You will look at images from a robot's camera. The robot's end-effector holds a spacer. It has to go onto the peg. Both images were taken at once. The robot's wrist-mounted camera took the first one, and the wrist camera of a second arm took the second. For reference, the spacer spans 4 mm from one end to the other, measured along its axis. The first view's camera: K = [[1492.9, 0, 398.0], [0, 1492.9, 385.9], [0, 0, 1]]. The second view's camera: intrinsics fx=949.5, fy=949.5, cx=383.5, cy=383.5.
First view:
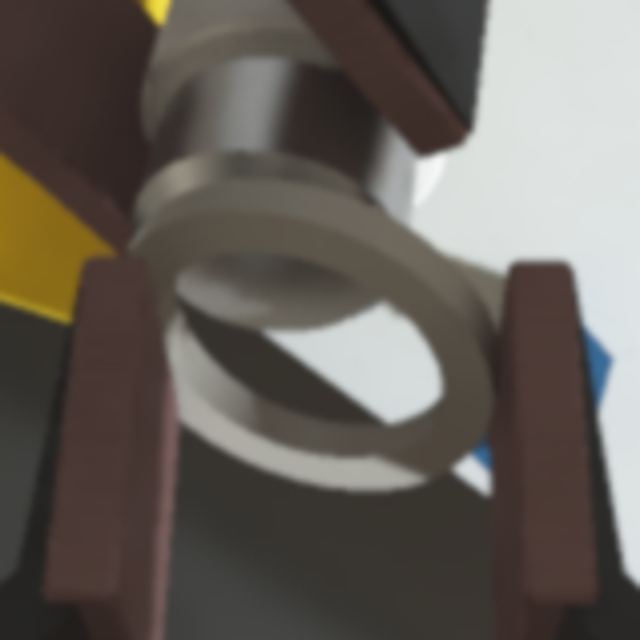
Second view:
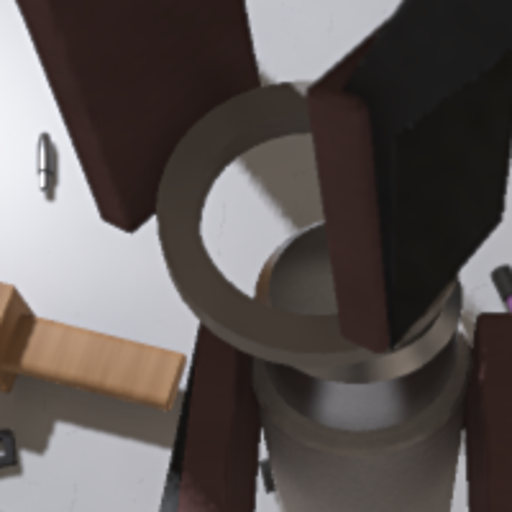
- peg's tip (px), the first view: [266, 262]
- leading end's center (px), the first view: [313, 328]
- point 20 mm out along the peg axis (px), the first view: [228, 448]
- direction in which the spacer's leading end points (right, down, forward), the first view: [0.28, -0.73, 0.62]
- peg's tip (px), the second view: [357, 284]
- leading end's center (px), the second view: [315, 228]
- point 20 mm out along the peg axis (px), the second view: [353, 163]
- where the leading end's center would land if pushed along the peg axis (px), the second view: [318, 267]
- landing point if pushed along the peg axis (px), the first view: [324, 265]
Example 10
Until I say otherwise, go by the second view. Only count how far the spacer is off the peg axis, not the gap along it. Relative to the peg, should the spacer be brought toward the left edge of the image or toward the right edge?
It should be brought toward the right edge.
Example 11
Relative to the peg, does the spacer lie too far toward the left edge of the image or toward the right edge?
It lies too far toward the left edge.
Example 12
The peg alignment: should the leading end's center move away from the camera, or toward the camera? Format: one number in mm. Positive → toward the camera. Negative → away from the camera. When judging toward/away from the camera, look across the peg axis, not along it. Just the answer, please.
+3.0
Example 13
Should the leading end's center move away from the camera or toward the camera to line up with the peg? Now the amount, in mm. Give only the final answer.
3.0 mm toward
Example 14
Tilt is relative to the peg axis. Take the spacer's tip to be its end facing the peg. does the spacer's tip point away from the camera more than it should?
yes
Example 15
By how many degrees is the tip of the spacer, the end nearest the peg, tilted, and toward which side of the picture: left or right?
4° to the left
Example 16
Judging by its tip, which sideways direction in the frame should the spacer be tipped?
Right
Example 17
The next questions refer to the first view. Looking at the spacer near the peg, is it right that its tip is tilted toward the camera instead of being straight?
No
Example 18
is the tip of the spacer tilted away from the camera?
yes
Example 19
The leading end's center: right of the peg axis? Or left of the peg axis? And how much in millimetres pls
5.2 mm right
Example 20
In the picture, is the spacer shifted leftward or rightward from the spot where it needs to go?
It's shifted rightward.
